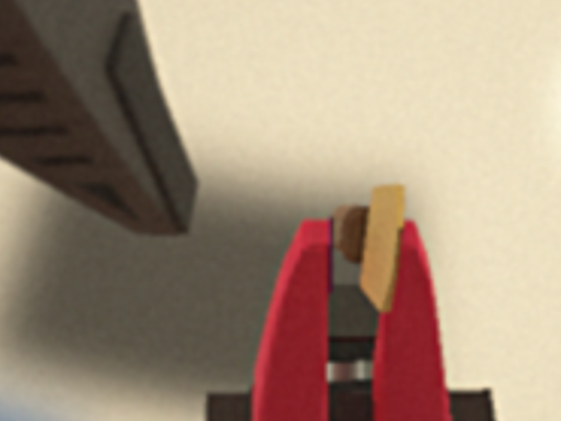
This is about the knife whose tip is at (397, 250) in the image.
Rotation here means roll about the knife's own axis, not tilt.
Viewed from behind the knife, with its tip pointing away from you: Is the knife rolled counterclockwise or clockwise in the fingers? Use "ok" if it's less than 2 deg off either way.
counterclockwise

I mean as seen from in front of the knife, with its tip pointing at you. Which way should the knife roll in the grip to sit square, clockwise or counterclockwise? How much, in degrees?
counterclockwise, 7 deg

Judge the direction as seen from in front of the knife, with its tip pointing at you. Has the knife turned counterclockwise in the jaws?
no

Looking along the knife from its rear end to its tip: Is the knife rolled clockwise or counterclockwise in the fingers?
counterclockwise
